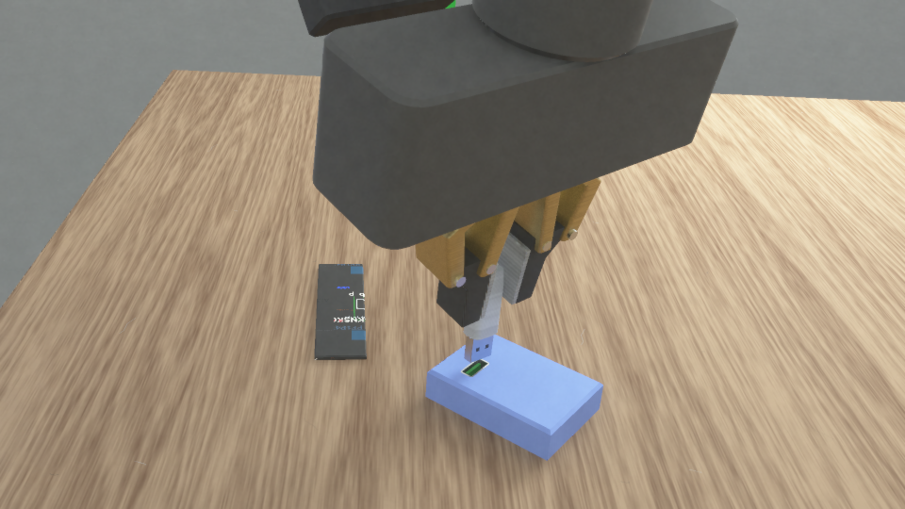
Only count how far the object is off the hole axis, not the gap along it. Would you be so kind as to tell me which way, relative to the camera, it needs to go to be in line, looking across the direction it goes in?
Toward the camera

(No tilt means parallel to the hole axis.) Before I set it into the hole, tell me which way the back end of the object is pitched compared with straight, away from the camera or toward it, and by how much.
Away from the camera by 5°

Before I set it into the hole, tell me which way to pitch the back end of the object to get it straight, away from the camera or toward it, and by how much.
Toward the camera by 5°

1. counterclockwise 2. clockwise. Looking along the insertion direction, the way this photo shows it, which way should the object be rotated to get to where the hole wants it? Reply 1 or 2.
1

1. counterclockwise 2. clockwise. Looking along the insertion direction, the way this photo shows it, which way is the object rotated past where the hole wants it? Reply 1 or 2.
2
